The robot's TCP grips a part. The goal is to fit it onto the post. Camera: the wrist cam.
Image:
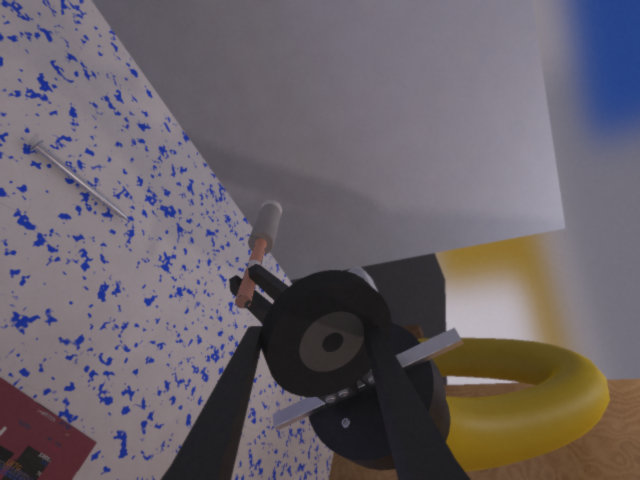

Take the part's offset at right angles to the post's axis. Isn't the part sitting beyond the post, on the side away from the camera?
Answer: Yes

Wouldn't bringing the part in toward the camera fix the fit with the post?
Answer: Yes

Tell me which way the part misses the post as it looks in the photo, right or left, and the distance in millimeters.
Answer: Right, 28 millimeters

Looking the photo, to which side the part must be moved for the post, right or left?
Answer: Left

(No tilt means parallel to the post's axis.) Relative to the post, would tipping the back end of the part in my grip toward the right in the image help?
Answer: No

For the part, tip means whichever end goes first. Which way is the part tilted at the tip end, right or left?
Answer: Left

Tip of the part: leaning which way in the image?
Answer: Left
